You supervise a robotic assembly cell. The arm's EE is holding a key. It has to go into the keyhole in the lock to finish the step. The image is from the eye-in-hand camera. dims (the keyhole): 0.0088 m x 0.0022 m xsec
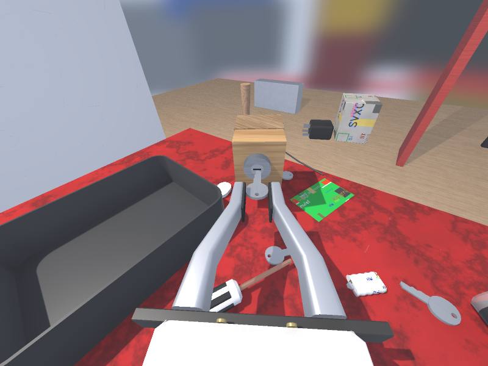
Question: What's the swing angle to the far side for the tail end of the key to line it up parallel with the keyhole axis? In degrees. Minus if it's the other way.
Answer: 0
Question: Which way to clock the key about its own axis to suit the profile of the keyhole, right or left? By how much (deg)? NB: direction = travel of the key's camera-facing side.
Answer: Can't tell exactly from this view: somewhere between 32° left and 7° right. I'd look again from closer, or from another side.
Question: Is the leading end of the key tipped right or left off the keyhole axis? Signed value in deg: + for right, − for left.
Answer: 0
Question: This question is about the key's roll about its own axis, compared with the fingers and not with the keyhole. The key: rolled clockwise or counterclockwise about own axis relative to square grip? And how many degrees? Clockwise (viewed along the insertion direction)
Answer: Can't tell exactly from this view: somewhere between 32° clockwise and 7° counterclockwise. A closer look or another angle would help.
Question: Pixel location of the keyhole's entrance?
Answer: x=257, y=169
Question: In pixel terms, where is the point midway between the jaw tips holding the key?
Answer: x=256, y=189
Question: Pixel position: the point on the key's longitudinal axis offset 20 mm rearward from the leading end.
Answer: x=257, y=182
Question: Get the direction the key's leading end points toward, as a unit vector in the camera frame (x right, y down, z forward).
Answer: [0.06, -0.64, 0.77]
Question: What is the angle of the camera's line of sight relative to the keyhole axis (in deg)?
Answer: 36
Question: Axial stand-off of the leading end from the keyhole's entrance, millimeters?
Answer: 3 mm
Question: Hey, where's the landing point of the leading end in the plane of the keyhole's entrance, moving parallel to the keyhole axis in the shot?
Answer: x=257, y=169
